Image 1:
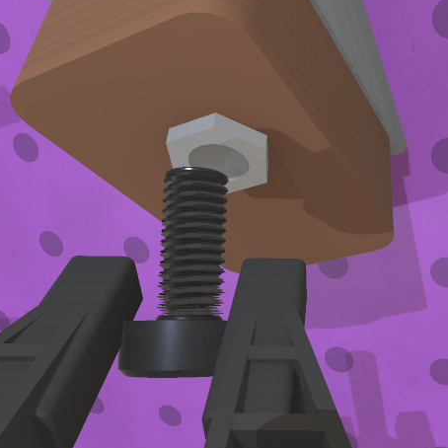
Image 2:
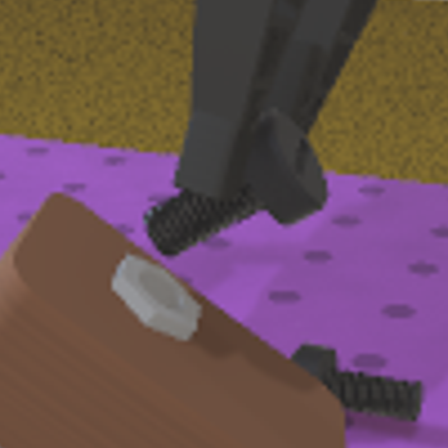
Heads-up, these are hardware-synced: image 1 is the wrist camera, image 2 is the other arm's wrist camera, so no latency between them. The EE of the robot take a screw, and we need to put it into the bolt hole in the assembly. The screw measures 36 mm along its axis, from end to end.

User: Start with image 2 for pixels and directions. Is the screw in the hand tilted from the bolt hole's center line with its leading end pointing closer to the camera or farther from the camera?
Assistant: farther
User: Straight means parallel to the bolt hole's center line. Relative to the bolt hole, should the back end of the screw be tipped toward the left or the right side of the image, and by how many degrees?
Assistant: Toward the left side, 20 degrees
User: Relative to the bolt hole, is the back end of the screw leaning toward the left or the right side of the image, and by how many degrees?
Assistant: Toward the right side, 20 degrees
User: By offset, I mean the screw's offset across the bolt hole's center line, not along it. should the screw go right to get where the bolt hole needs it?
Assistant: yes
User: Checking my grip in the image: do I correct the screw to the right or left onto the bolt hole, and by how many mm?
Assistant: Right, 8.2 mm
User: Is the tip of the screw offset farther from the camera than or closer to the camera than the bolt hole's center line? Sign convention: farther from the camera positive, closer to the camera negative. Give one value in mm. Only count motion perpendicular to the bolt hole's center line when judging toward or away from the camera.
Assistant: 0.9
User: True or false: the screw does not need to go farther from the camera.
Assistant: True
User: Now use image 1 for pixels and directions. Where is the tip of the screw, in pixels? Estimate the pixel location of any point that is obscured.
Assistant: [197, 175]
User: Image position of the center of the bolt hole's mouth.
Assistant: [218, 163]
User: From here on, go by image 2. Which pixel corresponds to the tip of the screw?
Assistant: [159, 234]
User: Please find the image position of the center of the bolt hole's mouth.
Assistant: [161, 291]
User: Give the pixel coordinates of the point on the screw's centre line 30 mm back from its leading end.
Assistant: [276, 171]
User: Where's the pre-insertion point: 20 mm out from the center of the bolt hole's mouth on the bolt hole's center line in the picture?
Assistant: [218, 223]
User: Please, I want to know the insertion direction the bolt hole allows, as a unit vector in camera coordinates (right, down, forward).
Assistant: [-0.66, 0.74, 0.11]
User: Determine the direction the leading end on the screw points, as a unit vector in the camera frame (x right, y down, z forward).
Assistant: [-0.87, 0.46, 0.14]
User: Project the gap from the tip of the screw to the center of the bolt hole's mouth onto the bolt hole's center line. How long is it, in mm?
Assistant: 9.2 mm
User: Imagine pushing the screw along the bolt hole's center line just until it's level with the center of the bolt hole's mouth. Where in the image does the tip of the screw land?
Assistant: [133, 265]
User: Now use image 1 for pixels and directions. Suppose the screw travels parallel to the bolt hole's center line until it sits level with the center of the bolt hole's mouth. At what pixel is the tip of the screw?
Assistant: [203, 138]
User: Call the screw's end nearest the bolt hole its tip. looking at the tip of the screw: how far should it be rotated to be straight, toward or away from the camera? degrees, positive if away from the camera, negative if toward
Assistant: +19°
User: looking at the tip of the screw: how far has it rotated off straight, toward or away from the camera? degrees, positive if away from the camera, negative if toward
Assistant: -19°
